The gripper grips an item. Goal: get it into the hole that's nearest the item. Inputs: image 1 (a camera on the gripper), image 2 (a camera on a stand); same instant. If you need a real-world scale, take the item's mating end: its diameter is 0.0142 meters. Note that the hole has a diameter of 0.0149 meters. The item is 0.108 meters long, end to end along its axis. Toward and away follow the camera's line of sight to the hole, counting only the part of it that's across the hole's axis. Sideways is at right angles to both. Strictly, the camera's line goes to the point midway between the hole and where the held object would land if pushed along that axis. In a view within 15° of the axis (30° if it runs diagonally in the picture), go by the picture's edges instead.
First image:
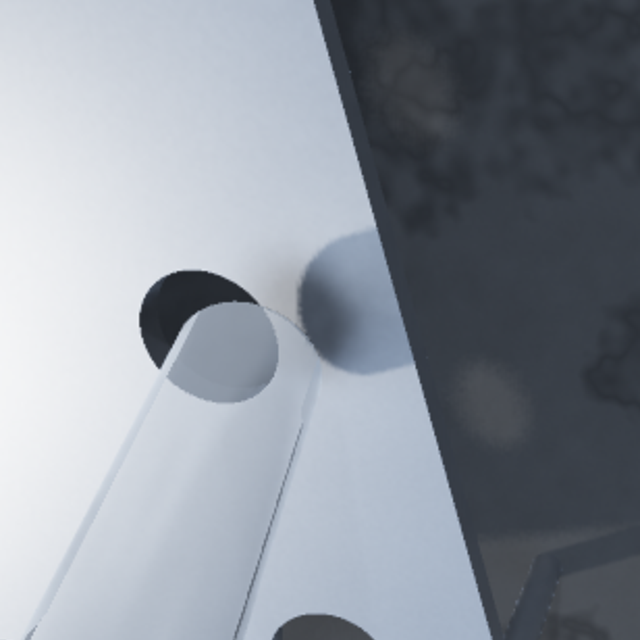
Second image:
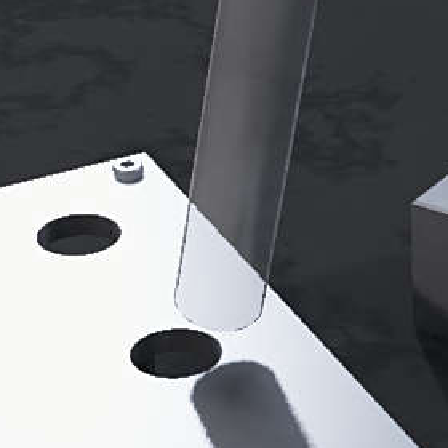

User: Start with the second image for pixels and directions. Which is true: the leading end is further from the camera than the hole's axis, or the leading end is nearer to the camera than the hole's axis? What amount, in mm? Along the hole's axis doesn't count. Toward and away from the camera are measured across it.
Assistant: further, 1.8 mm
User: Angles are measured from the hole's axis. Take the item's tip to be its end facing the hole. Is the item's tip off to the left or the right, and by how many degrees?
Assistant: The left, 10°
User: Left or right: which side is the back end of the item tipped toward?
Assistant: Right
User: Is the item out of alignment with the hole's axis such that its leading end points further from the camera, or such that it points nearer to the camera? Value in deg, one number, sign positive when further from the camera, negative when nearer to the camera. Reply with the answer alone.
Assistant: 4
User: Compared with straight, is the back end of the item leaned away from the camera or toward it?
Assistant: Toward the camera
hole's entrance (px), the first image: (209, 338)
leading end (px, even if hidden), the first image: (251, 362)
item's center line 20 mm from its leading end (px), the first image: (209, 465)
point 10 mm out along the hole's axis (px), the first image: (169, 373)
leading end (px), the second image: (217, 307)
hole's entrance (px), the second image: (175, 353)
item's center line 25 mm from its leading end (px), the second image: (239, 174)
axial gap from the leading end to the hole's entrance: 6.7 mm
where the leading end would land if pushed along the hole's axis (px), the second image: (219, 344)
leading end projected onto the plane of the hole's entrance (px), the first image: (275, 339)
